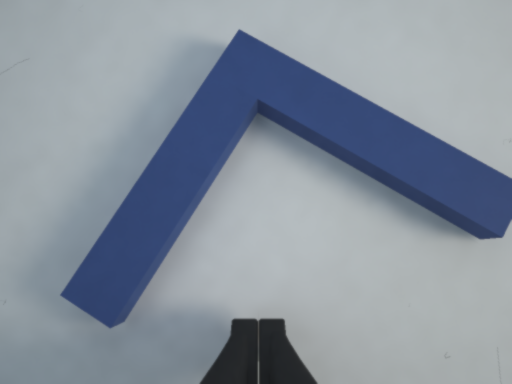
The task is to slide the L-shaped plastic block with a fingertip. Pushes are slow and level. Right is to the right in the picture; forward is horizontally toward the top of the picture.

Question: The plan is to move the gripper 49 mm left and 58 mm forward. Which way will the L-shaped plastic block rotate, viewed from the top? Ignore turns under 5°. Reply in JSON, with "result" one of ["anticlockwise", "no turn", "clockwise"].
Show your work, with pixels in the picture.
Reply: The push goes from [258, 338] to [100, 144].
In the picture, it goes mostly up.
The center of mass is at [275, 160].
The push's line passes left of the center of mass.
Pushing up, left of the center of mass, turns it clockwise.
Answer: {"result": "clockwise"}

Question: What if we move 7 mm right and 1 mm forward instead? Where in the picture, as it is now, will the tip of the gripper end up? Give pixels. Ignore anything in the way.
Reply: [281, 333]
